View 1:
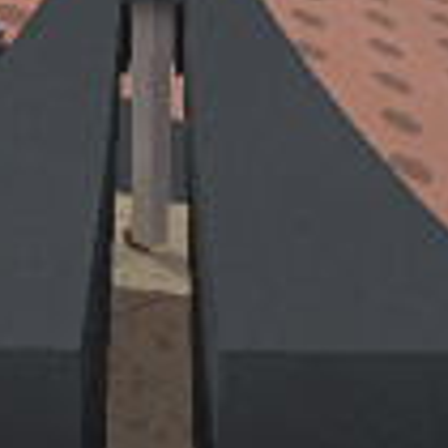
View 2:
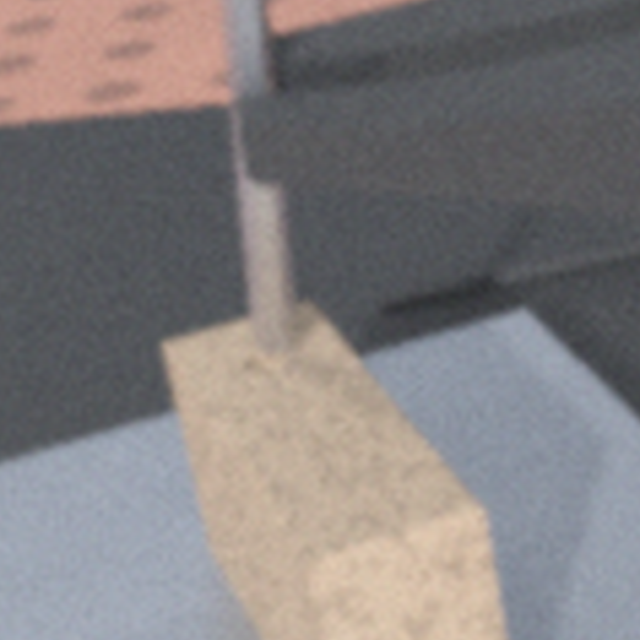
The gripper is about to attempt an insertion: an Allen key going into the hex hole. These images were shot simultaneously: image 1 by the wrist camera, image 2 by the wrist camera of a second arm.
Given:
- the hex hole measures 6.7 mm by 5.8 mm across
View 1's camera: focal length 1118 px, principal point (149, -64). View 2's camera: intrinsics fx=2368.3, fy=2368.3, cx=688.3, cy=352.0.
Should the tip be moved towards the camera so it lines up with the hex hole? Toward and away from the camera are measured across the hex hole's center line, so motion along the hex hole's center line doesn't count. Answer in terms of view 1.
No
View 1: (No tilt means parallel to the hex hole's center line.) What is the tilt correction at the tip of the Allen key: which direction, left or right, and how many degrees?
Left, 17°
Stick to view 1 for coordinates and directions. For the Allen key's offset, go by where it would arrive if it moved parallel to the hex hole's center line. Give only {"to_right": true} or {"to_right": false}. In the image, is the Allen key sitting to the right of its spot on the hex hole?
{"to_right": true}
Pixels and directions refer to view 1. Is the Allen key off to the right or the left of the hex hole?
It's off to the right.
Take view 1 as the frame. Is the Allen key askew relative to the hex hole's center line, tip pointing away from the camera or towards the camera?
Away
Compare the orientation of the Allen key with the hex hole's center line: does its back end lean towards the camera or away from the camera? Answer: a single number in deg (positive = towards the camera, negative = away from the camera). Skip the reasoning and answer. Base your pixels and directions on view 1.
10
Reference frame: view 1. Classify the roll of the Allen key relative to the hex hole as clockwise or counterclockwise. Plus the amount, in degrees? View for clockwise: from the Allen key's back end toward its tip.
Can't tell exactly from this view: probably between 21 deg clockwise and 11 deg counterclockwise. A closer look or another angle would help.
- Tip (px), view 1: (151, 237)
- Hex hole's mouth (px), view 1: (141, 240)
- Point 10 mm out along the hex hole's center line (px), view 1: (164, 183)
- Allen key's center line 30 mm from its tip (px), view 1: (152, 55)
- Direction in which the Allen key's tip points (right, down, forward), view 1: [-0.01, 0.91, 0.41]
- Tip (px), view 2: (275, 344)
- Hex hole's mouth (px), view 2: (267, 361)
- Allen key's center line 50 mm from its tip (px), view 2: (250, 62)
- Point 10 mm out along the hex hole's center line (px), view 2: (254, 298)
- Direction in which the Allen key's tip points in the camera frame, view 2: [-0.06, 0.71, 0.70]
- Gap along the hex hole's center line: 1.9 mm
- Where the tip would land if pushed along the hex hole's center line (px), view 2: (278, 357)
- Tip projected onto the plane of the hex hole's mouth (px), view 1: (146, 248)
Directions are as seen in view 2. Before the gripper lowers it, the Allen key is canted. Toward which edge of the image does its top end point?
Right
